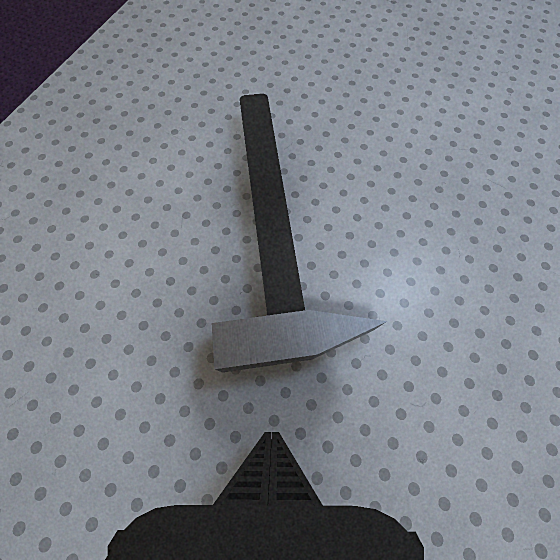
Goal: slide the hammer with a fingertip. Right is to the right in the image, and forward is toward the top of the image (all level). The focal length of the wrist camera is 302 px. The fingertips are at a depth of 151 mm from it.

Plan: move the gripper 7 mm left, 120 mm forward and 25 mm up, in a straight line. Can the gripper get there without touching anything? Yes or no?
Yes
